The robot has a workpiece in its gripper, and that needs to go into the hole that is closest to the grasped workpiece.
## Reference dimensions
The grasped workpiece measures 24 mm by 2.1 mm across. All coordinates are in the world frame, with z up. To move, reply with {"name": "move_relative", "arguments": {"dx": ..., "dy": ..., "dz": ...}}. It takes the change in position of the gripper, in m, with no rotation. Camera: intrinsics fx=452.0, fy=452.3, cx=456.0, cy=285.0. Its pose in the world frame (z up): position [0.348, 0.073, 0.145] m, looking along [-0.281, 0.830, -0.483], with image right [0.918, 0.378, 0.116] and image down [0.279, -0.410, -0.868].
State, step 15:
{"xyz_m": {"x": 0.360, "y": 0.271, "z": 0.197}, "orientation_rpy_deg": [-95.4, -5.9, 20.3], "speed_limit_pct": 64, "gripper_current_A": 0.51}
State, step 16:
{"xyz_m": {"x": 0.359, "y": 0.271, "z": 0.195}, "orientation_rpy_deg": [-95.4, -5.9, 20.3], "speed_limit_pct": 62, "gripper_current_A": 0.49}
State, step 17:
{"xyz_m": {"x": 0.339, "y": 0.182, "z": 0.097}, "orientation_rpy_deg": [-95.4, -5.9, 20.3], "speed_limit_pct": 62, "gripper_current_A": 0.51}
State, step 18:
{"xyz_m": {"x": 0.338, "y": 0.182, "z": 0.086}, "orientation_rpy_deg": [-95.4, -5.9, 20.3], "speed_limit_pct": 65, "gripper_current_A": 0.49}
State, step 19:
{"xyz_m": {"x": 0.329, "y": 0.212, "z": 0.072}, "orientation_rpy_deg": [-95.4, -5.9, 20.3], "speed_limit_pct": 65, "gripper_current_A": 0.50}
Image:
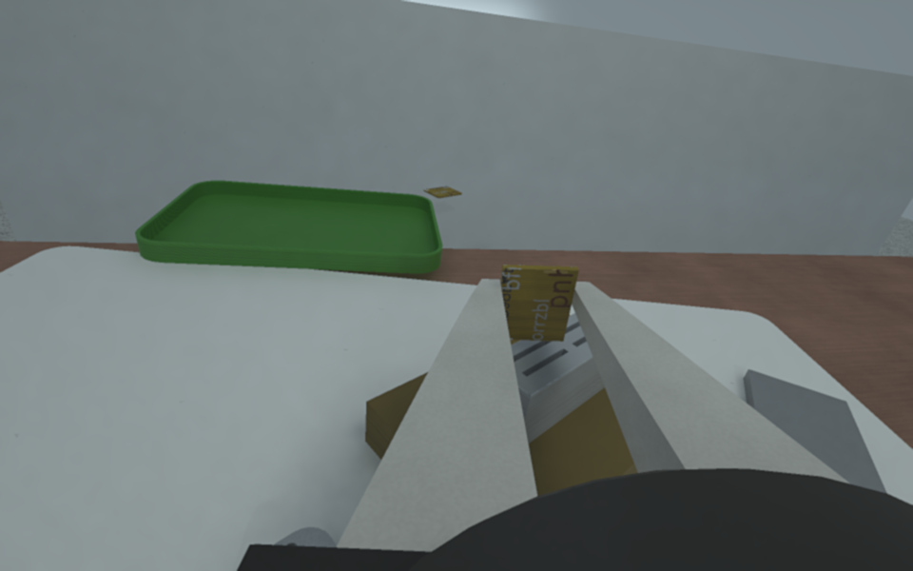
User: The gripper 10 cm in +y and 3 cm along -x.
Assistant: {"name": "move_relative", "arguments": {"dx": -0.030, "dy": 0.100, "dz": 0.000}}
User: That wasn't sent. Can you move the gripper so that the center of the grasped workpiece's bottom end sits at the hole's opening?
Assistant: {"name": "move_relative", "arguments": {"dx": 0.001, "dy": 0.000, "dz": -0.005}}
